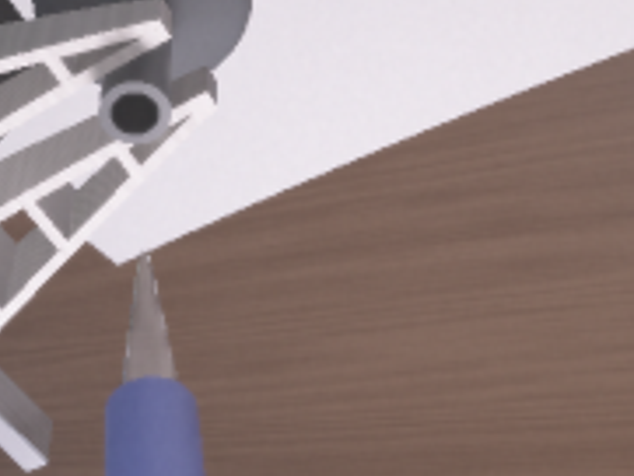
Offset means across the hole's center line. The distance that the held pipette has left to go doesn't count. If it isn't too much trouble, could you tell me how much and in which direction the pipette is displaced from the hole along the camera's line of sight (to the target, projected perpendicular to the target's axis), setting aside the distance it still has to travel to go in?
4 mm away from the camera
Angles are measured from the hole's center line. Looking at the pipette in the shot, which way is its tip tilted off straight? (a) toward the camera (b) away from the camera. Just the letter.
b
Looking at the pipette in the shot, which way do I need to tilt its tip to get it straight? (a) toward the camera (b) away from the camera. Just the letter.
a
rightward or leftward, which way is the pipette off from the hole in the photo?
rightward
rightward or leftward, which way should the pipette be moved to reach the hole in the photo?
leftward
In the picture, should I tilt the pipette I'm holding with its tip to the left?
No
